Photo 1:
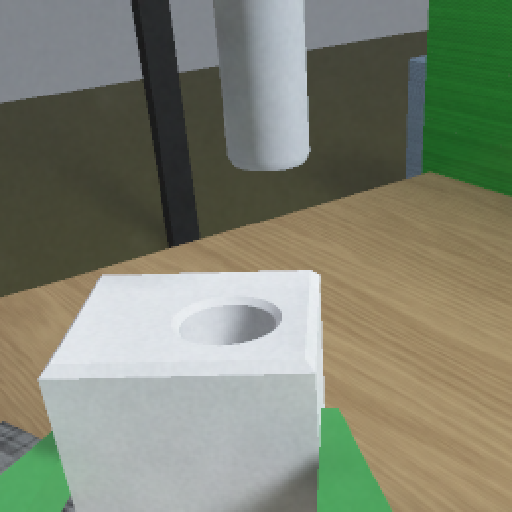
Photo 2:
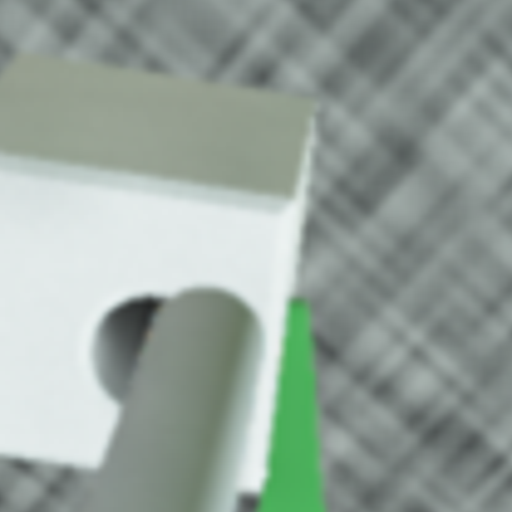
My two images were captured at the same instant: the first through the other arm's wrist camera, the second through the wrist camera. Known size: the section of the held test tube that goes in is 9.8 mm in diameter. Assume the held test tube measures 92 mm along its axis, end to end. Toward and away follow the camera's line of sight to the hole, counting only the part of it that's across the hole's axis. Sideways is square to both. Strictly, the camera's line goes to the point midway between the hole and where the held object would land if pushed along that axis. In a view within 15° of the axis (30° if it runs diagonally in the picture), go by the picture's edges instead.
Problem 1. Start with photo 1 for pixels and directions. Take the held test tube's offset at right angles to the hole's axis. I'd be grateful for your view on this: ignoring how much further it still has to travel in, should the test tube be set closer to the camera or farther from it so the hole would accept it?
closer

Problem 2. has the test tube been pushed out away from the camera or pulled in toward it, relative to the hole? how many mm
pushed out away from the camera, 7.6 mm

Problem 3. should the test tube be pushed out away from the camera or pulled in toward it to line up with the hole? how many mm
pulled in toward the camera, 7.6 mm

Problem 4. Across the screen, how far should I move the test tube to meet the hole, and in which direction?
6.9 mm to the left
